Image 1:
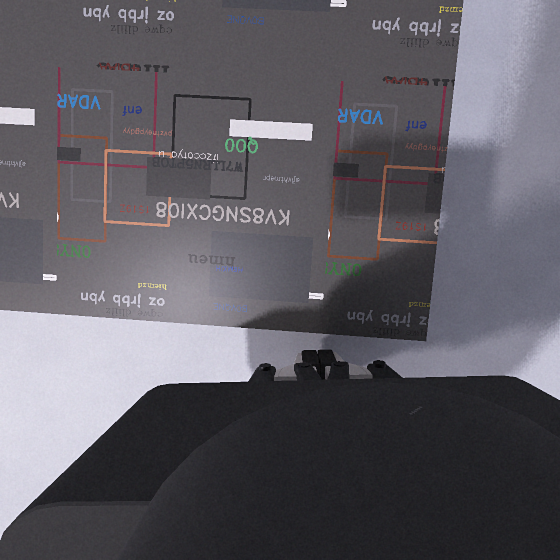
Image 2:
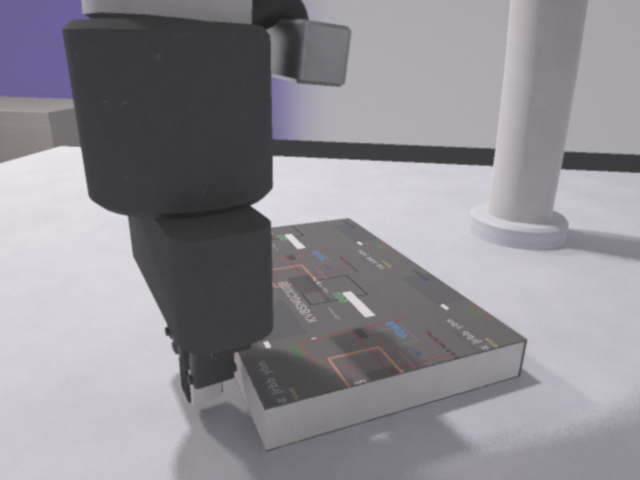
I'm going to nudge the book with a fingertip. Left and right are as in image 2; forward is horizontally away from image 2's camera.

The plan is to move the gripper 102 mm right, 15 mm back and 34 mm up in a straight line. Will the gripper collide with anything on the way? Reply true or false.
true
